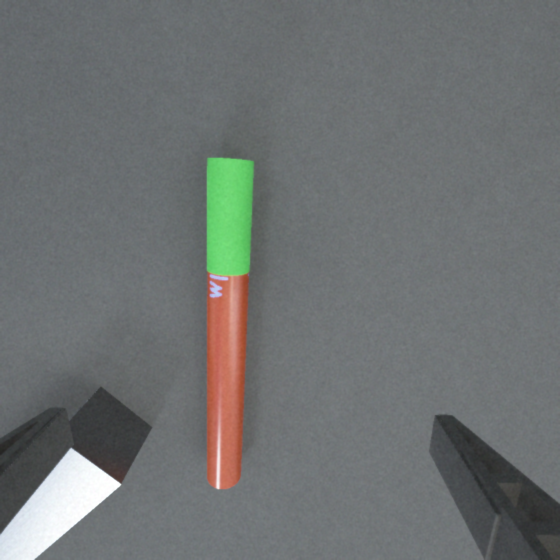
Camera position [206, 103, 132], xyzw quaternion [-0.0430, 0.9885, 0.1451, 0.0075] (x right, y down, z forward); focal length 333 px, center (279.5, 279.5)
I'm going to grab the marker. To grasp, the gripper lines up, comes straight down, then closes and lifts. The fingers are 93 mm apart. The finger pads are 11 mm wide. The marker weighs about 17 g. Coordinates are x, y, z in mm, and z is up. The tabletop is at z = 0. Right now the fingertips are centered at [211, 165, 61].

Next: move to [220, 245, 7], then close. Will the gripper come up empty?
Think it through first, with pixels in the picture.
Open fingertips: [137, 483] and [329, 488]
Their height above the table: 7 mm
Way in: clear.
Between the pads: nothing. They close 2 mm to the side of it.
Answer: Yes.
